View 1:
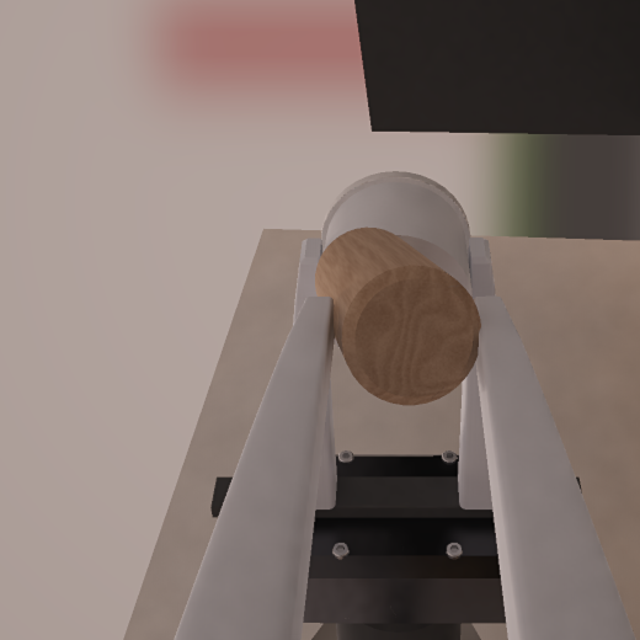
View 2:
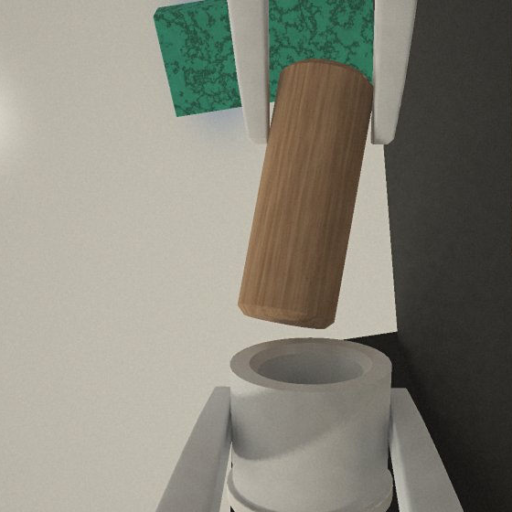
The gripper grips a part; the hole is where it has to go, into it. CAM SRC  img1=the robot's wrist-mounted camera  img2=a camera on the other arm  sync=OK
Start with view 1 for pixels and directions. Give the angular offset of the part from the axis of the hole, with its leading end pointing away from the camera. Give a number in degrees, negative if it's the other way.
+21
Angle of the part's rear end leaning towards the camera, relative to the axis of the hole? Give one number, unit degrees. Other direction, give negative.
+21
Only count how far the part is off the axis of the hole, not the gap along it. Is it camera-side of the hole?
Yes.
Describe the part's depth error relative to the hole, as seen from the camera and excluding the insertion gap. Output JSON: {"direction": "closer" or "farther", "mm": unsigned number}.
{"direction": "closer", "mm": 10.8}
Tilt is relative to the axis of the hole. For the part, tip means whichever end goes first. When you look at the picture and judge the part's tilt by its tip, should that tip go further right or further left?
The tip should go further right.
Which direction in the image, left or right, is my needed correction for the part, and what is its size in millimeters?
Right, 7.1 mm
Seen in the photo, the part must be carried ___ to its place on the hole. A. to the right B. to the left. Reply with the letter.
A
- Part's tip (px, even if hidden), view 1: [366, 278]
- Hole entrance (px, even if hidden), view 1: [395, 303]
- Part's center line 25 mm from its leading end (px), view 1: [382, 297]
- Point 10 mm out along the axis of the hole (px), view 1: [394, 326]
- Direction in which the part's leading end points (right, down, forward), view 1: [-0.16, -0.08, 0.98]
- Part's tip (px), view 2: [284, 321]
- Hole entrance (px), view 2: [310, 362]
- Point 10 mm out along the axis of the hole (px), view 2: [310, 321]
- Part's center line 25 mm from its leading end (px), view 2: [302, 224]
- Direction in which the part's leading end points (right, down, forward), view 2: [-0.17, 0.98, -0.06]
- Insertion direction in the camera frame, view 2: [0.00, 0.96, 0.29]
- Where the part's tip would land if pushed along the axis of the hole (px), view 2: [284, 347]
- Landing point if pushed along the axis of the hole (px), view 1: [367, 264]
